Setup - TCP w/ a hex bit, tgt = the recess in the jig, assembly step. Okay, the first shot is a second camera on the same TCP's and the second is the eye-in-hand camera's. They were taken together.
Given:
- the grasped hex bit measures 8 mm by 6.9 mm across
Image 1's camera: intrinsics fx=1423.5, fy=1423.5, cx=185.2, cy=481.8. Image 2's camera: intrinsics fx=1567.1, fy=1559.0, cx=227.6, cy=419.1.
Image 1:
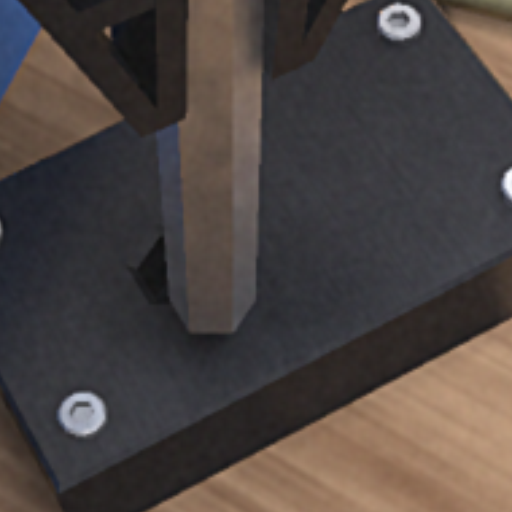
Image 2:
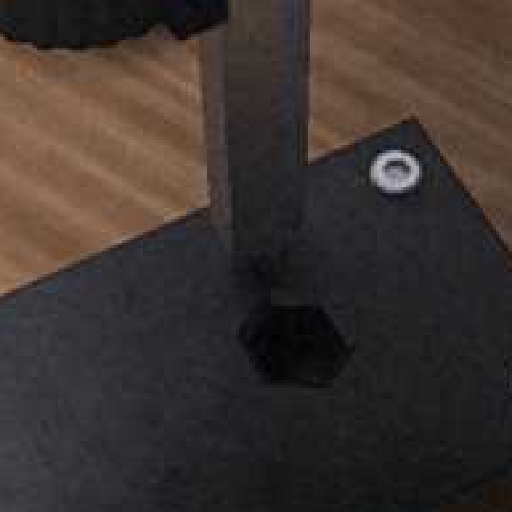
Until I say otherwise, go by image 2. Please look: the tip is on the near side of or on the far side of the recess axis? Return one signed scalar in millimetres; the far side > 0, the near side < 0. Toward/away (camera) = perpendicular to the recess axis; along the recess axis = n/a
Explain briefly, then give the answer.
Image 2: tip at (257, 223), recess at (297, 338)
Image 1: tip at (212, 302), recess at (179, 263)
Let g be the gap along the axis, d the offset away from image 2's camera, and s the offset to the right in image 2
s ≈ -4.4 mm
In image 2 it looks 9.2 mm out along the axis: 0.48 g + 0.88 d + 0.03 s = 9.2
In image 1 it looks -4.1 mm out along the axis: 0.53 g - 0.83 d + 0.21 s = -4.1
Solving: g = 5.7 mm, d = 7.5 mm
Final answer: 7.5
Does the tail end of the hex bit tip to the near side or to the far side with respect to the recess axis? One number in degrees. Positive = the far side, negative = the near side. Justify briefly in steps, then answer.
If it were straight, the hex bit would be seen about 33° from end-on
It's seen about 31° from end-on
Its tail end leans 33 - 31 = 2° to the near side, so its tip points to the far side
Final answer: -2
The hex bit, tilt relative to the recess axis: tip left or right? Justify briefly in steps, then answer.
Tip at (257, 223)
20 mm back along its center line: (254, 81)
If it were straight, that would be at (269, 76)
The difference has a component of 13.9 px left
At about 13.68 px/mm, that's 13.9 / 13.68 = 1.0 mm
Its tail end leans asin(1.0 / 20) = 3° that way, so its tip points right
Final answer: Right
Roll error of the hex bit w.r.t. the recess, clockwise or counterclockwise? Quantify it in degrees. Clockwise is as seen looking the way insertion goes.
0°
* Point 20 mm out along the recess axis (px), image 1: (158, 142)
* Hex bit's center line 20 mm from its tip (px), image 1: (209, 173)
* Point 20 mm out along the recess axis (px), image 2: (315, 211)
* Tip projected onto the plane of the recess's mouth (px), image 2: (255, 259)
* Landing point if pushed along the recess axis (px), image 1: (216, 332)
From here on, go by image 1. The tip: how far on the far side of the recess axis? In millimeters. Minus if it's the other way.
-8.3
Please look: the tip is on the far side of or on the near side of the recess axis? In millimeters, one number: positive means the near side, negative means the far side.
8.3
